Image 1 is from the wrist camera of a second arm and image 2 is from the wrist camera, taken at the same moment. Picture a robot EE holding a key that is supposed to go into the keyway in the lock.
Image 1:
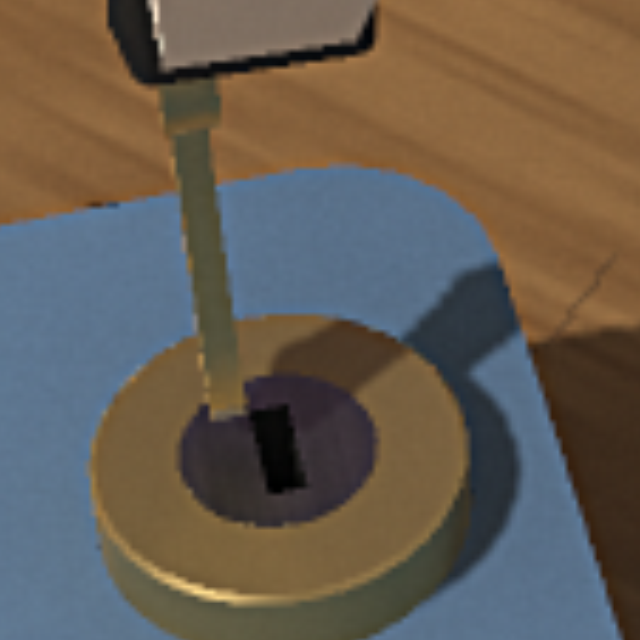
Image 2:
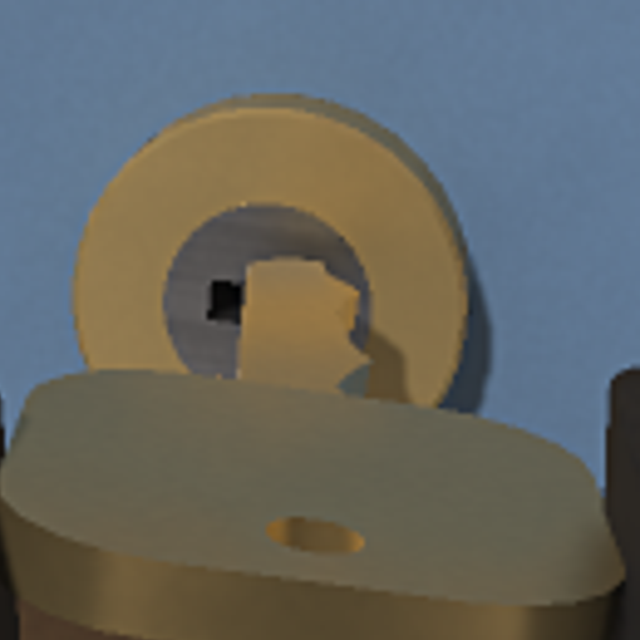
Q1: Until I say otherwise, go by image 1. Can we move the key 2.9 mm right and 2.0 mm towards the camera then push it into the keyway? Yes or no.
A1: No. Swing the key's tail end 6 degrees towards the camera, pivoting on its tip. Twist it 2 degrees counterclockwise, as seen from its tail end. Then make that move, and guide it straight in.
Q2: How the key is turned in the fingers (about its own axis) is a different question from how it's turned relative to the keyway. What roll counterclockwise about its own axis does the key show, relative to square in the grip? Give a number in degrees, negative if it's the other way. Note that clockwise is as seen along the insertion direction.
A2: -9
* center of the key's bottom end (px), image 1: (226, 406)
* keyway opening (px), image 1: (278, 449)
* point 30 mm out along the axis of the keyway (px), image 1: (238, 124)
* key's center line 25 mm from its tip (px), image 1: (183, 106)
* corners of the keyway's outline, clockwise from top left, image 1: (248, 412), (287, 404), (308, 487), (268, 495)
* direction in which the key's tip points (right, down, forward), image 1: [0.03, 0.79, 0.61]
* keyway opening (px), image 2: (267, 307)
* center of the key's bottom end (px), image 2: (303, 278)
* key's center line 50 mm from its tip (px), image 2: (309, 573)
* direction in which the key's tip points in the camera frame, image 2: [-0.03, -0.30, 0.95]
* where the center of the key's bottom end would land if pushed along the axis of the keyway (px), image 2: (308, 268)
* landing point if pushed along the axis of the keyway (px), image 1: (230, 432)
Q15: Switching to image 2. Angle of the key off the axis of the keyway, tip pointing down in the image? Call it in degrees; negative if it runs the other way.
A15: -1
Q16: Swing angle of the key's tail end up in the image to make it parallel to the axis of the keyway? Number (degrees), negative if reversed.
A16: 1
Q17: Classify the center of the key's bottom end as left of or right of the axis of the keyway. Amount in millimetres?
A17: right, 2.5 mm
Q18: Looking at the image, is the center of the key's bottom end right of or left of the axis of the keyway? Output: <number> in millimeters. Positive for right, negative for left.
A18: 2.5
